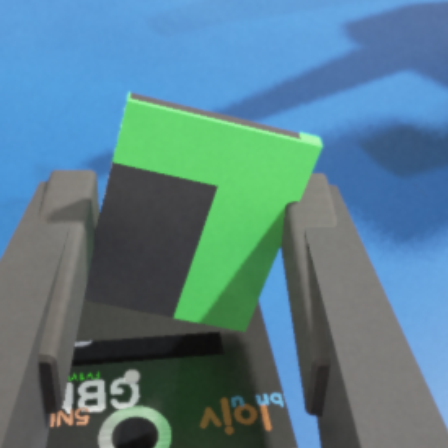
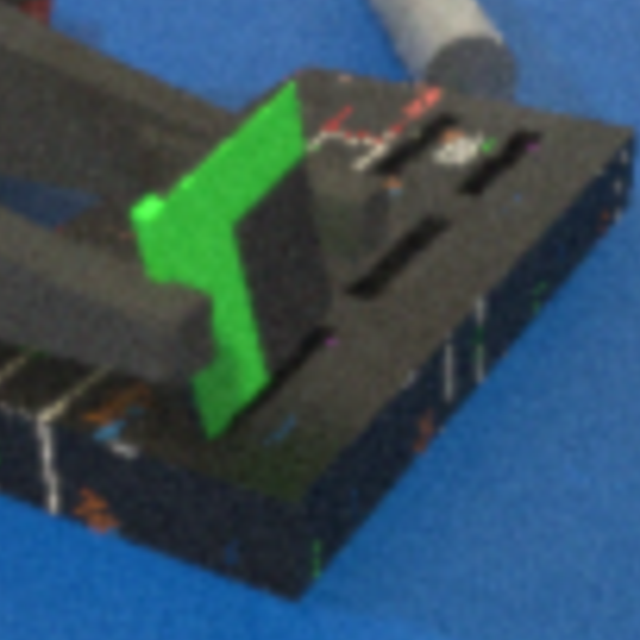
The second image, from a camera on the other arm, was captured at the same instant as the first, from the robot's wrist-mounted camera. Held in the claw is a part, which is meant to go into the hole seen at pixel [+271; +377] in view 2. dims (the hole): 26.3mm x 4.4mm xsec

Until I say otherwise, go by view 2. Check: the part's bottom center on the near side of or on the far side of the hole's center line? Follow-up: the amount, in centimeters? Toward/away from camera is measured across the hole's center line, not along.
Near side, 0.55 cm
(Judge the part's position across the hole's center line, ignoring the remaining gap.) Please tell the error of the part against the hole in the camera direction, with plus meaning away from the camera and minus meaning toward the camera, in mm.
-5.5 mm
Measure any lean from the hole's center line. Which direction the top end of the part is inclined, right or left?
It is inclined to the left.
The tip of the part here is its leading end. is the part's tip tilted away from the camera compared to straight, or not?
yes
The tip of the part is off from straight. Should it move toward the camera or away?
toward
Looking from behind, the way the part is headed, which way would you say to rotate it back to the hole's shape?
Counterclockwise.
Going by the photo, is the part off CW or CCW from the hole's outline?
It's off 7° CW.
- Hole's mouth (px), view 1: (130, 349)
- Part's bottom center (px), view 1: (163, 311)
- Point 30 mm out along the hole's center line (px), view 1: (121, 173)
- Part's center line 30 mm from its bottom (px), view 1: (222, 132)
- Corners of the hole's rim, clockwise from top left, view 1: (37, 345), (220, 331), (224, 354), (35, 369)
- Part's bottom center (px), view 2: (266, 369)
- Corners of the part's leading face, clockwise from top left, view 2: (318, 303), (333, 308), (210, 442), (195, 435)
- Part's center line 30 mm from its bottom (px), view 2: (219, 161)
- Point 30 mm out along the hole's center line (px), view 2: (263, 145)
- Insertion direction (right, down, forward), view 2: [0.01, 0.85, 0.53]
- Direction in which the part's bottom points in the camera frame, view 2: [0.13, 0.71, 0.69]
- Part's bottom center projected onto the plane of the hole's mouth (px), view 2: (268, 402)
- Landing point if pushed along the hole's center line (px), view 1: (163, 334)
